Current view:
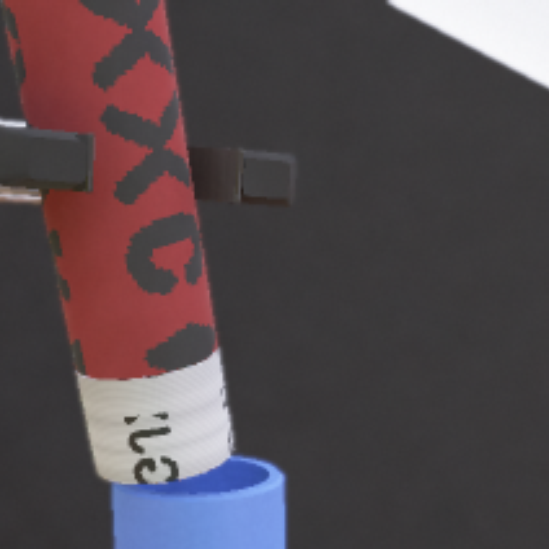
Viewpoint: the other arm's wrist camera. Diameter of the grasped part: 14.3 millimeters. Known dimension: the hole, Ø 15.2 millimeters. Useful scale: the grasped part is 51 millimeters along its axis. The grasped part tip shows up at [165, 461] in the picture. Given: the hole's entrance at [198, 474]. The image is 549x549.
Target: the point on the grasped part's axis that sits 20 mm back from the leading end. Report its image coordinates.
[130, 266]

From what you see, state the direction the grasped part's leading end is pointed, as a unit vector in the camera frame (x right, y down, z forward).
[0.13, 0.88, 0.45]

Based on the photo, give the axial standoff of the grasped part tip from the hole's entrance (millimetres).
2.4

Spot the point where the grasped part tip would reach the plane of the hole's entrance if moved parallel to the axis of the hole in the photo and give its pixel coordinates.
[166, 484]

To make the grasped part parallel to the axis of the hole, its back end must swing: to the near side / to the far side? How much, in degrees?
5° to the far side

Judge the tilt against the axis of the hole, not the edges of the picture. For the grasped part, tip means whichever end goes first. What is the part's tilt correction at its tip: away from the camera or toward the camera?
The tip needs 5° toward the camera.

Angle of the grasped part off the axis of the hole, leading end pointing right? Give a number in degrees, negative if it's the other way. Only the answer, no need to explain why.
8

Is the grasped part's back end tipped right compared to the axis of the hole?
No
